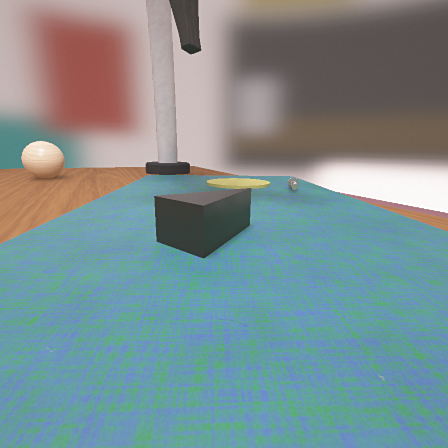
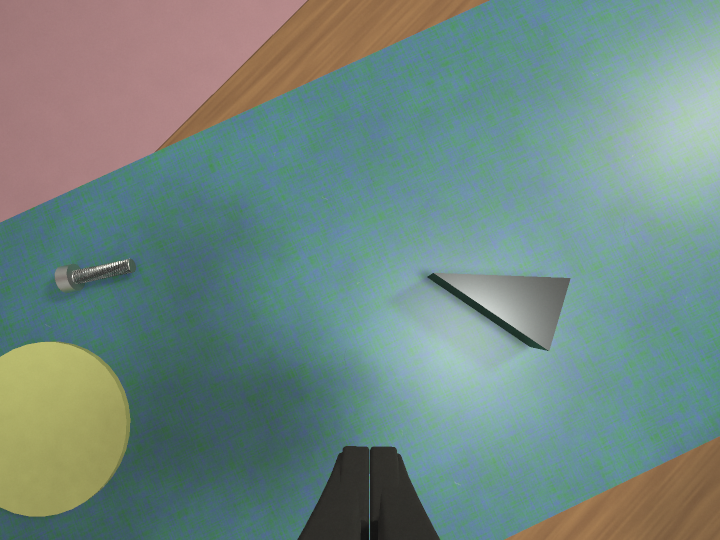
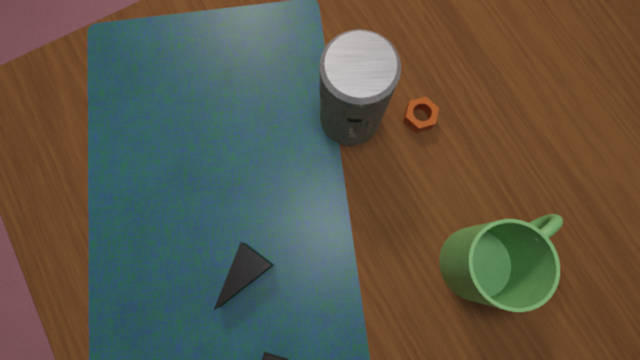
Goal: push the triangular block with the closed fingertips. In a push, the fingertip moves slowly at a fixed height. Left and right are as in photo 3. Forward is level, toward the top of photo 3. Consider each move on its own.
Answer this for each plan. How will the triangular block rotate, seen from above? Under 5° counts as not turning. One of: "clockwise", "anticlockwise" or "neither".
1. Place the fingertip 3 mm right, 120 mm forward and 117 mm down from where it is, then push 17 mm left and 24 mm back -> neither
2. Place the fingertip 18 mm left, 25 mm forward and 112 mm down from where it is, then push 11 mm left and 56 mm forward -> clockwise
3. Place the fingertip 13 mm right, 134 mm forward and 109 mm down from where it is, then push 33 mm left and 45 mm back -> neither
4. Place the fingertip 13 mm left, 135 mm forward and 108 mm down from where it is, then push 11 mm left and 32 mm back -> anticlockwise
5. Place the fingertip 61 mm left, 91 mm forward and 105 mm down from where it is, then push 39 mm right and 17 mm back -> anticlockwise
